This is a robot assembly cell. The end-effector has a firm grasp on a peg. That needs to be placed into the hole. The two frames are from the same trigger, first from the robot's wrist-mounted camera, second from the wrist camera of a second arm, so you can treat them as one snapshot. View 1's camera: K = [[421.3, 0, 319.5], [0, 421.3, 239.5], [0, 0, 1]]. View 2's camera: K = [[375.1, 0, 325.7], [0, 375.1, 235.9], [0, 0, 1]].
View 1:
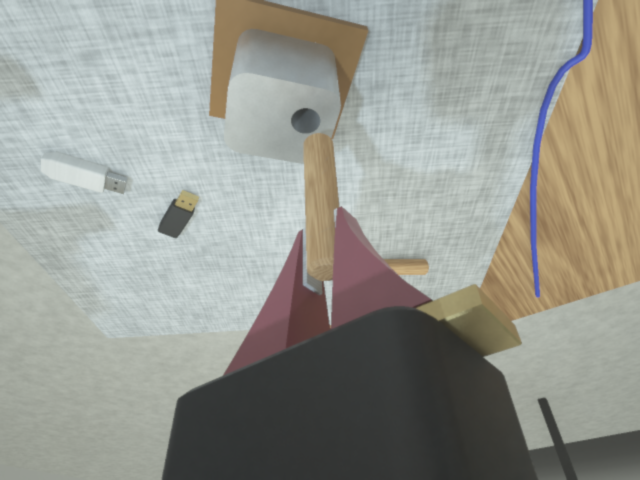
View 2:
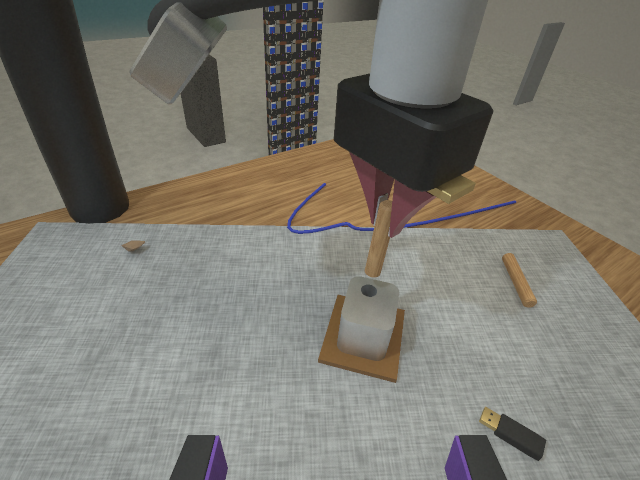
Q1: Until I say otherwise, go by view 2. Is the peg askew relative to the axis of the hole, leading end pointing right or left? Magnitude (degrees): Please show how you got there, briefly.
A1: Leading end at (372,273)
50 mm back along its center line: (384,224)
If it were straight, that would be at (382,224)
The difference has a component of 2.0 px right
At about 1.39 px/mm, that's 2.0 / 1.39 = 1.4 mm
Its back end leans asin(1.4 / 50) = 2° that way, so its leading end points left
So: Left, 2 deg

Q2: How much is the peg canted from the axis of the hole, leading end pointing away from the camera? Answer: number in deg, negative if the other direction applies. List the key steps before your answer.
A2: If it were straight, the peg would be seen about 45° from end-on
It's seen about 46° from end-on
Its back end leans 46 - 45 = 1° farther from the camera, so its leading end points closer to the camera
So: -1

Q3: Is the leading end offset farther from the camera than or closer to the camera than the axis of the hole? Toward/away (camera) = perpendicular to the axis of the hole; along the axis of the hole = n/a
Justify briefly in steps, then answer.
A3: View 2: leading end at (372,273), hole at (369,290)
View 1: leading end at (318,143), hole at (305,121)
Let g be the gap along the axis, d the offset away from view 2's camera, and s the offset to the right in view 2
s ≈ -0.3 mm
In view 2 it looks 14.3 mm out along the axis: 0.68 g + 0.73 d = 14.3
In view 1 it looks 5.2 mm across the axis (right is positive): 0.97 d - 0.23 s = 5.2
Solving: g = 15.4 mm, d = 5.3 mm
So: Farther
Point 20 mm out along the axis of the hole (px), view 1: (306,148)
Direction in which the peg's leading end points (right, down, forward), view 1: [-0.04, -0.78, 0.63]
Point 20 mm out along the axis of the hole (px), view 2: (372,273)
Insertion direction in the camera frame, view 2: [-0.06, 0.76, 0.64]
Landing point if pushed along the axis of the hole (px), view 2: (369,285)
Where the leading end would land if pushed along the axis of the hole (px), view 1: (317,122)

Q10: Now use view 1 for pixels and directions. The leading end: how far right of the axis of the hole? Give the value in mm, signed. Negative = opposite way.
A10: 5.2

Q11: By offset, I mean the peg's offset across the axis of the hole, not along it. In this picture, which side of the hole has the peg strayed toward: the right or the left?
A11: It has strayed toward the right.
